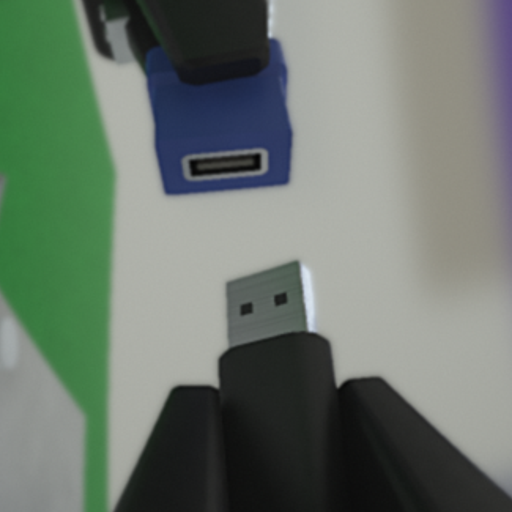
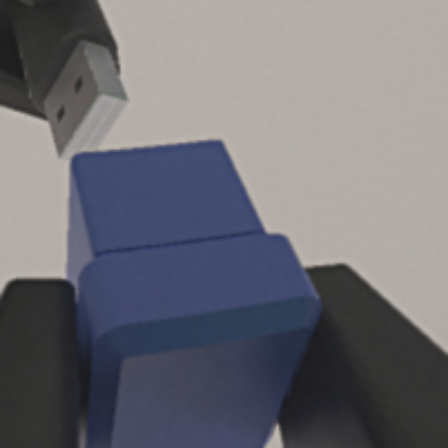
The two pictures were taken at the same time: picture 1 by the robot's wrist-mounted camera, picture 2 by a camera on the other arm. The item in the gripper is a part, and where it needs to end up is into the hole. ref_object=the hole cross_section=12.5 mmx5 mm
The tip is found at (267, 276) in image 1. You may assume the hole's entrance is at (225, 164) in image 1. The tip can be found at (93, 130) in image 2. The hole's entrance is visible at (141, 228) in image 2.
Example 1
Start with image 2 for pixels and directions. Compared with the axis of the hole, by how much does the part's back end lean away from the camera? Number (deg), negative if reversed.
-3.0
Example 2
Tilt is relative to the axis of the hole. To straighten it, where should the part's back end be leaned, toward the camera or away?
It should be leaned away from the camera.
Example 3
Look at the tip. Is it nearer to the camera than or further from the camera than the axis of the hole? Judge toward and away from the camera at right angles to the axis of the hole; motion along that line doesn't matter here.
Further
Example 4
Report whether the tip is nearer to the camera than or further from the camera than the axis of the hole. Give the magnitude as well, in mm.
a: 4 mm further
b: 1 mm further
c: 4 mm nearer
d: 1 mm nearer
a
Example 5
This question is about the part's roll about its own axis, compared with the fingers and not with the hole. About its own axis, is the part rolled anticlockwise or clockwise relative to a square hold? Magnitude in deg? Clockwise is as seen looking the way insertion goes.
Anticlockwise, 30.5°
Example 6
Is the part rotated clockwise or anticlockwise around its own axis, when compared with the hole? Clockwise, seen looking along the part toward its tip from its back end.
Anticlockwise
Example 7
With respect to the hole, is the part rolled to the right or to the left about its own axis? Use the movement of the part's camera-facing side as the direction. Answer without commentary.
Right
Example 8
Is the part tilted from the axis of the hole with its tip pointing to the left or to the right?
Right
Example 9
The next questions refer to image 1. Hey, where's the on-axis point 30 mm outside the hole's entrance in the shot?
(241, 327)
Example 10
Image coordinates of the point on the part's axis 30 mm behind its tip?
(282, 477)
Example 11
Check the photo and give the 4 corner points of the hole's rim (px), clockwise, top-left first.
(188, 159), (261, 152), (261, 170), (190, 176)
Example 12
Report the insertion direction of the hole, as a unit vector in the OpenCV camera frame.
[-0.06, -0.72, 0.69]
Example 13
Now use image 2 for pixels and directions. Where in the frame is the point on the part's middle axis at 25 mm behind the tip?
(57, 25)
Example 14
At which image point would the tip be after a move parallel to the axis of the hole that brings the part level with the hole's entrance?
(129, 257)
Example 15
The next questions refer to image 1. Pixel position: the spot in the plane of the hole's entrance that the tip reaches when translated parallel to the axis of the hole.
(251, 159)
